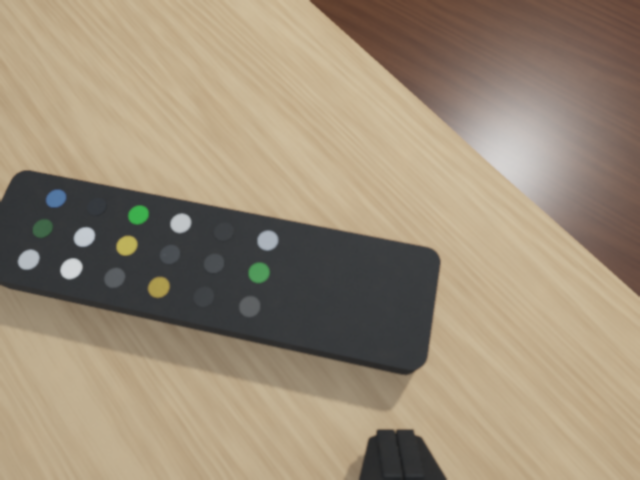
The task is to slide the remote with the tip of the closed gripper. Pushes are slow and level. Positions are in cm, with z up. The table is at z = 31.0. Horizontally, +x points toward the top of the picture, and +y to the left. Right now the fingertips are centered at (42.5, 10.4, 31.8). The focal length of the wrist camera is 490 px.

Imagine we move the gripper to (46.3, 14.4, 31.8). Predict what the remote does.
It slides, and turns counterclockwise by about 5° (seen from above).
